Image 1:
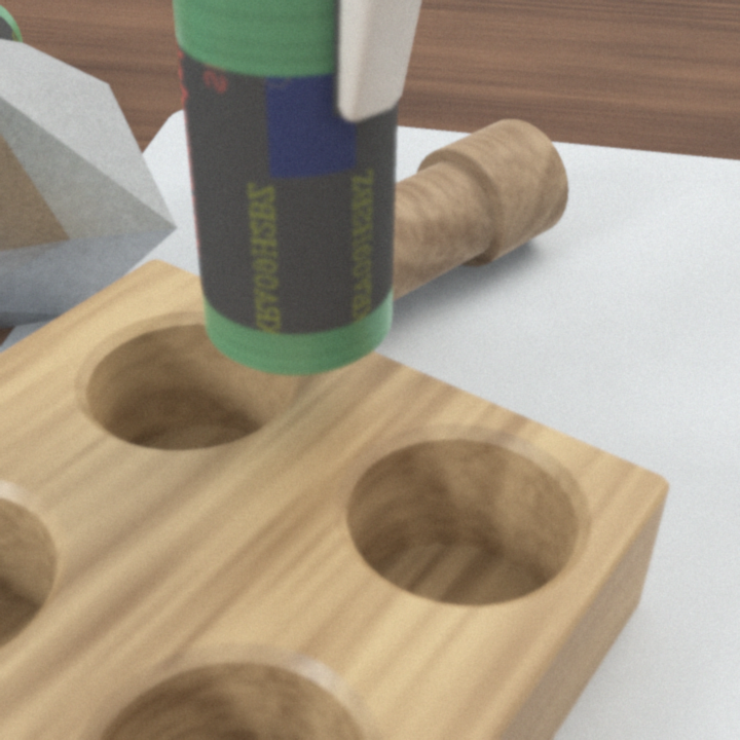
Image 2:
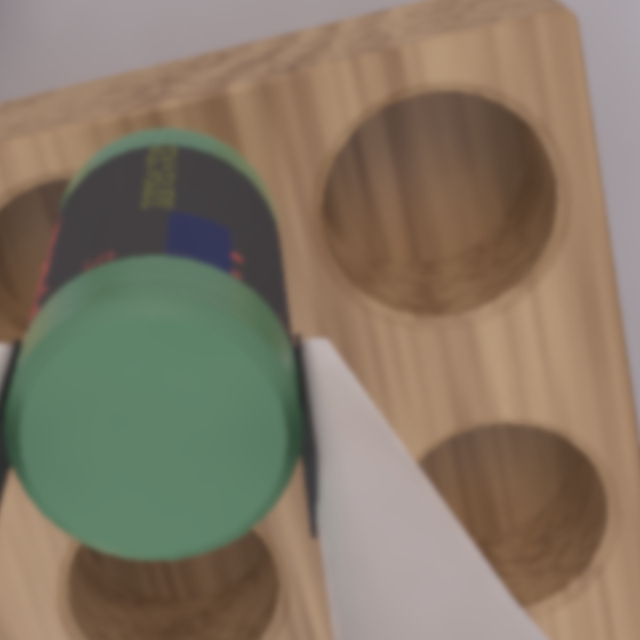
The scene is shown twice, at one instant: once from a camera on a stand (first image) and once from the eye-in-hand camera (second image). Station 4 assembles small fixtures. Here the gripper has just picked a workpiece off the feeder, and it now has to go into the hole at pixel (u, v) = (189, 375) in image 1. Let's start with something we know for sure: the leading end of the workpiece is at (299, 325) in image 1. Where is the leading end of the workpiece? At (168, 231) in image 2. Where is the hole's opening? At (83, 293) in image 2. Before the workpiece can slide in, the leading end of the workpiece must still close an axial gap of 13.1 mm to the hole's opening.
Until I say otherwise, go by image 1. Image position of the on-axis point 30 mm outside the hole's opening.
(176, 243)
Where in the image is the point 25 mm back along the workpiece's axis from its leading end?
(294, 208)
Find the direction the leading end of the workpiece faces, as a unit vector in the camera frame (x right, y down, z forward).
[-0.01, 0.78, 0.62]
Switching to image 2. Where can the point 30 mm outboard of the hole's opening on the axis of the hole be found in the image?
(67, 364)
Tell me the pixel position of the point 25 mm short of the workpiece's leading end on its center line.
(164, 290)
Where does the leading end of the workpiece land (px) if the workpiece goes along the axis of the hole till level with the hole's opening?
(170, 205)
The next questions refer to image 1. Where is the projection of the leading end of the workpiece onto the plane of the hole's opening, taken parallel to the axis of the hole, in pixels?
(300, 379)
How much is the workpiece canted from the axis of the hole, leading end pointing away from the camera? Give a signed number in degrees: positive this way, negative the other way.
1
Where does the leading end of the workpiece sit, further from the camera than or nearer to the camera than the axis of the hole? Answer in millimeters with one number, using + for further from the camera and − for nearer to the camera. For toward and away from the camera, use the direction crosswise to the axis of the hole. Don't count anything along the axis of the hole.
-3
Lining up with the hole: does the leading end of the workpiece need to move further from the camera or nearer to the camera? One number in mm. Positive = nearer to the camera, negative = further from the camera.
-3
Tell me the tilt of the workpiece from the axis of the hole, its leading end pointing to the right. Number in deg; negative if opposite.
1
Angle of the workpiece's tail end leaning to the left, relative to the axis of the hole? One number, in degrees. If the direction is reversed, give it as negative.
1
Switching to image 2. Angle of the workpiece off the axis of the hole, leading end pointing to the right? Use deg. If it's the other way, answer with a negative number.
0
